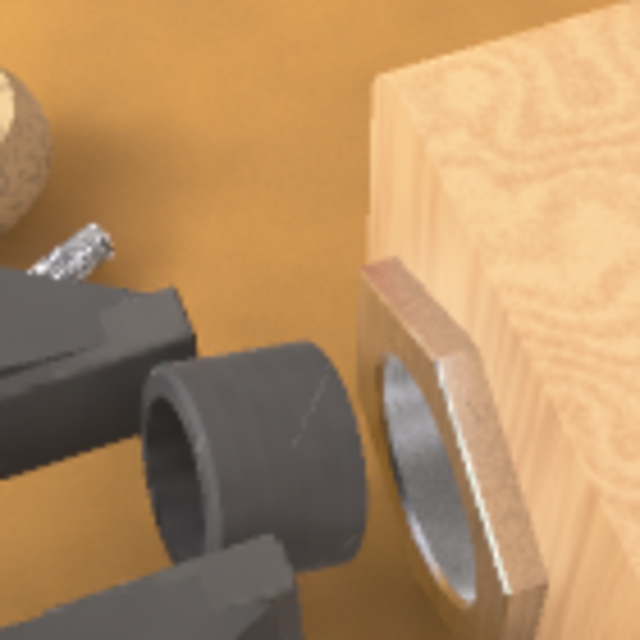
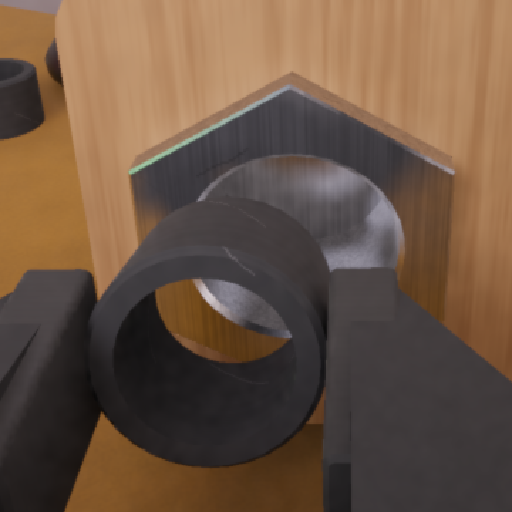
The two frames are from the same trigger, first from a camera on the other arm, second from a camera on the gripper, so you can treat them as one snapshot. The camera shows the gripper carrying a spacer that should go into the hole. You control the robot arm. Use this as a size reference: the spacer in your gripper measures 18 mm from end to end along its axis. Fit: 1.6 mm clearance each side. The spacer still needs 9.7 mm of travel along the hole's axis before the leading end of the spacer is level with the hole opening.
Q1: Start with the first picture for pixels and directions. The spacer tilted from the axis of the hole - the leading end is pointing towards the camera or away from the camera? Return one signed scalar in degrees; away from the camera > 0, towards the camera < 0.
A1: 11

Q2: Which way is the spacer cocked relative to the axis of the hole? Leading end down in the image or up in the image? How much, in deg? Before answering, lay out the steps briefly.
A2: Leading end at [320, 453]
10 mm back along its center line: [239, 469]
If it were straight, that would be at [238, 480]
The difference has a component of 10.0 px up in the image
At about 8.89 px/mm, that's 10.0 / 8.89 = 1.1 mm
Its rear end leans asin(1.1 / 10) = 6° that way, so its leading end points down in the image
Answer: 6° down

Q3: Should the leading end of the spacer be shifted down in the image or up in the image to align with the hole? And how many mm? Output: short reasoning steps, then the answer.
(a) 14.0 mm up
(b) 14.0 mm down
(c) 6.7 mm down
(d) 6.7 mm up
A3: Leading end at [320, 453], hole at [423, 481]
Gap along the axis ≈ 9.7 mm
Pushed straight in, it lands at [399, 427]
Its miss has a component of 59.0 px up in the image
Scale that way ≈ 8.77 px/mm
Offset = 59.0 / 8.77 = 6.7 mm
Answer: c
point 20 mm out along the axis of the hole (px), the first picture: [257, 537]
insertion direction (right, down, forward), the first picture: [0.94, -0.32, 0.13]
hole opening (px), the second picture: [295, 252]
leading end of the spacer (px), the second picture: [231, 293]
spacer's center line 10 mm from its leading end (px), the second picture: [217, 330]
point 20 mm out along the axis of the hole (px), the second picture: [283, 350]
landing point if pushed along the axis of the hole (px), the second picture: [241, 250]

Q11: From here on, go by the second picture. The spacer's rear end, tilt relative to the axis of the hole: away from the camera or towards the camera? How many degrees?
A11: 13° towards
